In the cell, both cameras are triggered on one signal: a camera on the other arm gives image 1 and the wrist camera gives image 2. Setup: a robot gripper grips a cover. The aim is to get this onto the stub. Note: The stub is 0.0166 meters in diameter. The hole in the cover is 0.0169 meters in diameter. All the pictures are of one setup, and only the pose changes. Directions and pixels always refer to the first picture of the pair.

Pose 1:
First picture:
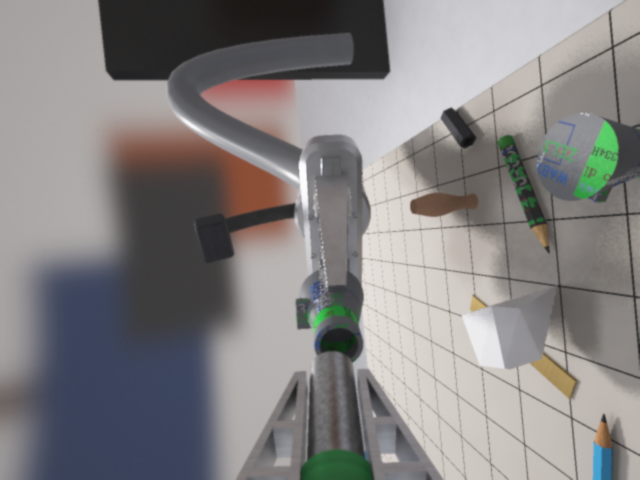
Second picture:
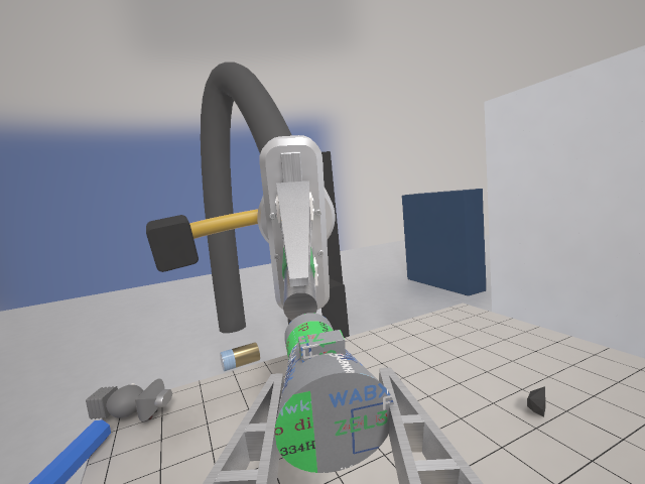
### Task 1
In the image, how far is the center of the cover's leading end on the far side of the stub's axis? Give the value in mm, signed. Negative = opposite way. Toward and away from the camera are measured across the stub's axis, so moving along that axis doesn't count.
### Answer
3

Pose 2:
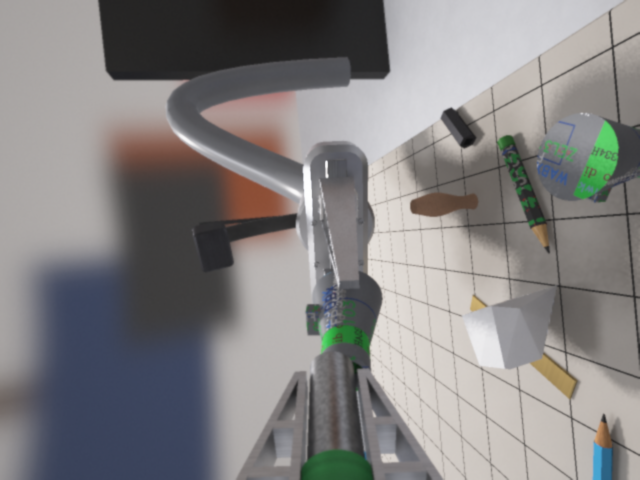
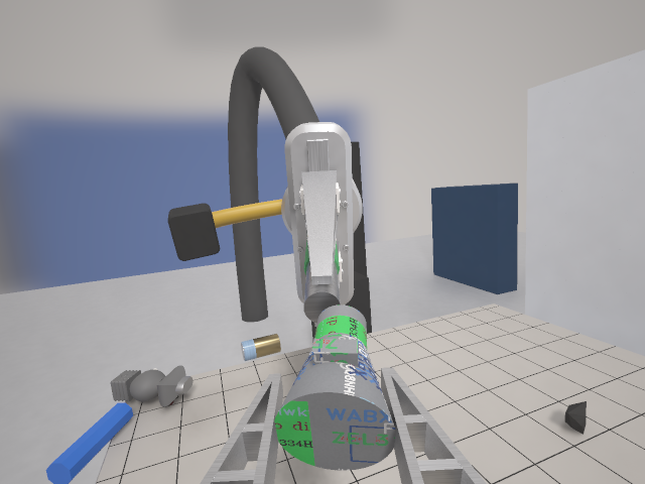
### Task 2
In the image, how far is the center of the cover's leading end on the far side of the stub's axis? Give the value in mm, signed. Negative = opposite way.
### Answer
8
